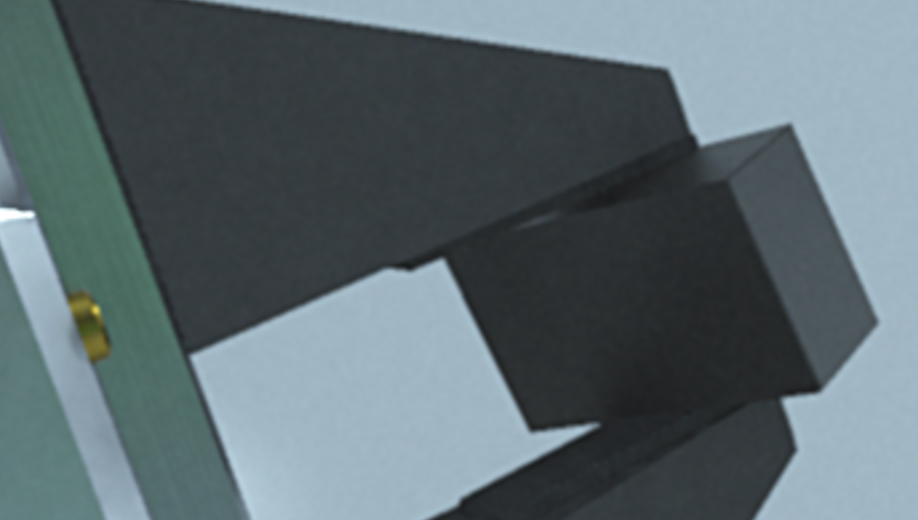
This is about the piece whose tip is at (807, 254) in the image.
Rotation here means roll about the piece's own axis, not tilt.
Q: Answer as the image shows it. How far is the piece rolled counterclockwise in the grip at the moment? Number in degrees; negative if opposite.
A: 7.1
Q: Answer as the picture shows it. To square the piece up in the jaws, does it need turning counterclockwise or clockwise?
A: clockwise
